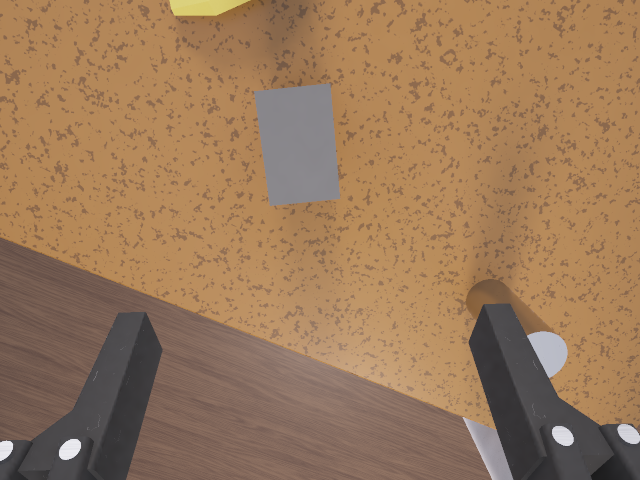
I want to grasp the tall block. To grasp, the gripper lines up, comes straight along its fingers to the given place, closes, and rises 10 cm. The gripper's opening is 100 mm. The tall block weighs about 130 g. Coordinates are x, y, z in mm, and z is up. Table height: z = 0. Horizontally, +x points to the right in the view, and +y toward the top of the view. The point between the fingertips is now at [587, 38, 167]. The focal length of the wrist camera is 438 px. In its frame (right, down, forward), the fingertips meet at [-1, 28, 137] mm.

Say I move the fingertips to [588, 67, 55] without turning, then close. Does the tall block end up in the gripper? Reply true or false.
true

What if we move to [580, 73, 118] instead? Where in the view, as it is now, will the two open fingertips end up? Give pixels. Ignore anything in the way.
[168, 189] and [423, 184]

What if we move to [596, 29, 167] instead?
[185, 356] and [498, 349]

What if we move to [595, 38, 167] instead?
[179, 331] and [499, 324]

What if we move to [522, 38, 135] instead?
[7, 291] and [273, 285]

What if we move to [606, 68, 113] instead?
[237, 197] and [482, 192]

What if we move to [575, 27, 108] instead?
[175, 287] and [399, 282]

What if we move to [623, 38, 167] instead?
[270, 331] and [587, 323]
